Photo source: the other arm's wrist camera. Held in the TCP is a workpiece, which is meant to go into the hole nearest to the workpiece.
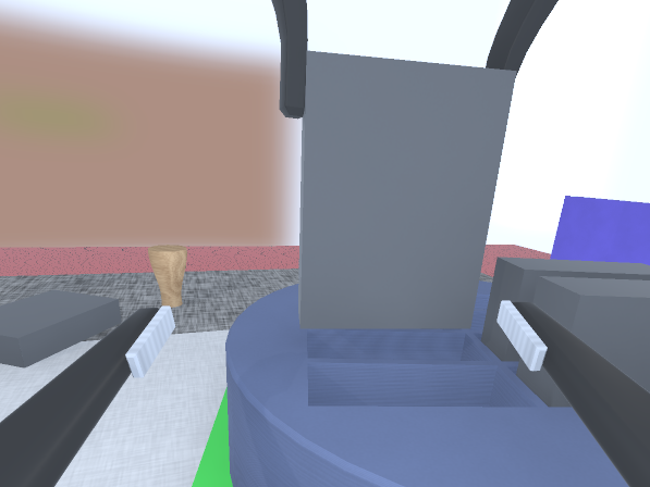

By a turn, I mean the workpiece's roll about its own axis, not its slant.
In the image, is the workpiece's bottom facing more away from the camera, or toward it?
away

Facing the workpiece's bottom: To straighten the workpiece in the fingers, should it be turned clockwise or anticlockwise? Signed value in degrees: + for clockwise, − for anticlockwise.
10

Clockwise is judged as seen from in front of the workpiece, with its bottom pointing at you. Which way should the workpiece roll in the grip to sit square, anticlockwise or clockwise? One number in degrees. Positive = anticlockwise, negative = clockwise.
-10
